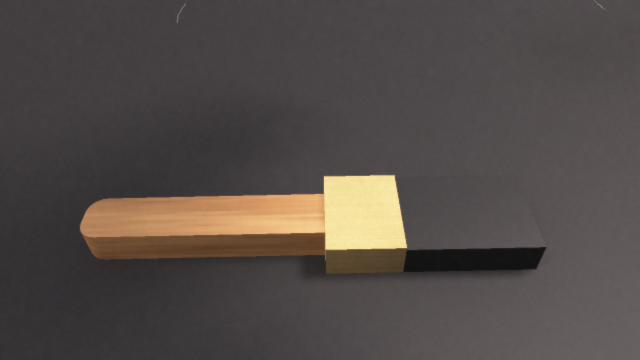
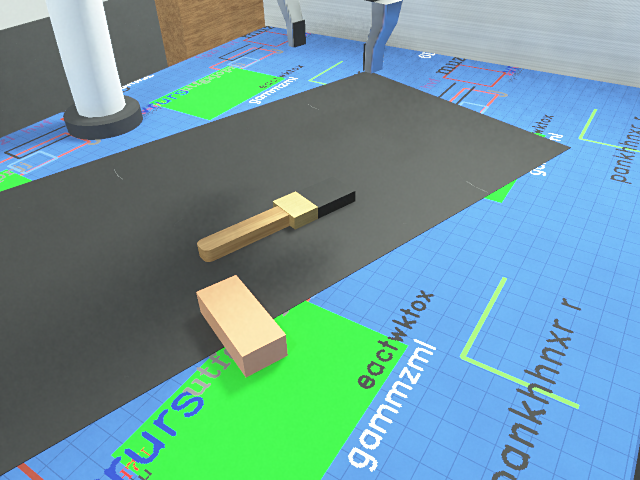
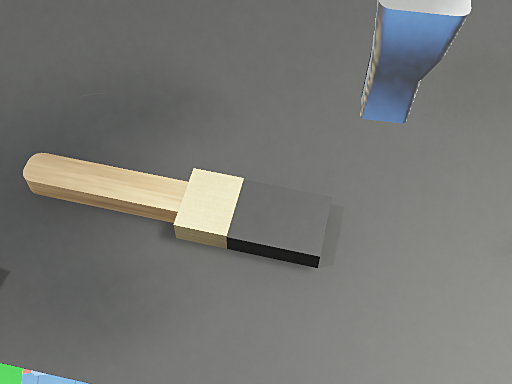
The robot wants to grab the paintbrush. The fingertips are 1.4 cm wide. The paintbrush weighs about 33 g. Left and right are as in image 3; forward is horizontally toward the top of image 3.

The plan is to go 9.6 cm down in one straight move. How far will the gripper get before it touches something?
All the way
